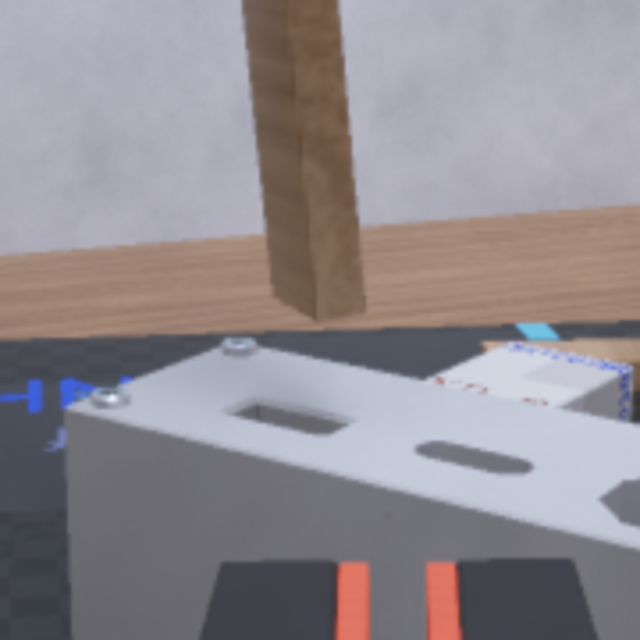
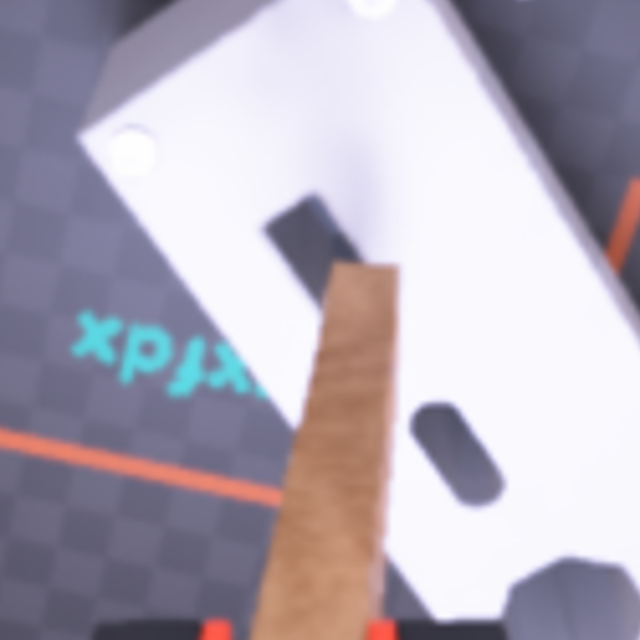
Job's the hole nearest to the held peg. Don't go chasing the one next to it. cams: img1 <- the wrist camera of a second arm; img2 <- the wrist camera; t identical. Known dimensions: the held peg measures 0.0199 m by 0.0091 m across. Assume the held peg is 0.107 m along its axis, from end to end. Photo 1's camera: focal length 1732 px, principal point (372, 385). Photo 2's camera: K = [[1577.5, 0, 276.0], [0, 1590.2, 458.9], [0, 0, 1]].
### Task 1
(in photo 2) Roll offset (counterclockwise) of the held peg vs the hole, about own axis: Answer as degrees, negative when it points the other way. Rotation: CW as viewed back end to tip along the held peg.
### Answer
-33

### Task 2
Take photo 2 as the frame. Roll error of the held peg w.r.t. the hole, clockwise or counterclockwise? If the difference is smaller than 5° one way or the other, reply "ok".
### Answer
Clockwise

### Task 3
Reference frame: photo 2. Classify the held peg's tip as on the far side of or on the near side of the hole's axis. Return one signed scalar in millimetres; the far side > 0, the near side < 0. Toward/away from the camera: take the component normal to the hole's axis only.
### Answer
1.6

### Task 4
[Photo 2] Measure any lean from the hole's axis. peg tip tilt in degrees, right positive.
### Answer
6

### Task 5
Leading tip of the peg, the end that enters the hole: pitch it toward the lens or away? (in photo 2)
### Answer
Toward the lens

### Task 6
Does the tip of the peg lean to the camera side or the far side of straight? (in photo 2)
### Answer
It leans to the far side, by 3°.

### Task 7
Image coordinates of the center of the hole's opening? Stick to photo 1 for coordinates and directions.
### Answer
(288, 415)

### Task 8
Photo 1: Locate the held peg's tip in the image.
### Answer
(318, 305)

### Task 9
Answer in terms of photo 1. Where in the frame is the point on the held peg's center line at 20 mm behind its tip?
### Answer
(307, 188)

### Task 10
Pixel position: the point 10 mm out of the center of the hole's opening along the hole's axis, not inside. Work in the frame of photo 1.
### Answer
(289, 359)

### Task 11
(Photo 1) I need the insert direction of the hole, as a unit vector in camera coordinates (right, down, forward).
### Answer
[-0.02, 0.95, 0.31]

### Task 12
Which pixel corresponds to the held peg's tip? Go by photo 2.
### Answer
(366, 334)

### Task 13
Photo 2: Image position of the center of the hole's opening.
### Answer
(327, 268)

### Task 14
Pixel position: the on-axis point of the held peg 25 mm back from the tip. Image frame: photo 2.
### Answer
(354, 417)

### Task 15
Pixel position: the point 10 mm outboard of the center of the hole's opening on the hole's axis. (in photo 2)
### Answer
(329, 297)

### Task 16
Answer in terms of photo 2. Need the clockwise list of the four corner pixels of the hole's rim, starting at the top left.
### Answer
(259, 229), (316, 193), (393, 306), (338, 340)

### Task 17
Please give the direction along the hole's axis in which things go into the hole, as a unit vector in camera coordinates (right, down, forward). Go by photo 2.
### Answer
[0.01, -0.49, 0.87]

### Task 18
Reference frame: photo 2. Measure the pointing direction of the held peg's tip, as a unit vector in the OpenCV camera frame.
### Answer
[0.11, -0.45, 0.89]

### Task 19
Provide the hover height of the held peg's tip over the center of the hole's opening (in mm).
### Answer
19.3

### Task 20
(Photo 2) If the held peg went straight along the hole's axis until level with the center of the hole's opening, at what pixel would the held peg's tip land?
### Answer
(360, 276)

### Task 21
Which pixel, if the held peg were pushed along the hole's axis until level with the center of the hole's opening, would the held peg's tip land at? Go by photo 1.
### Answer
(317, 414)
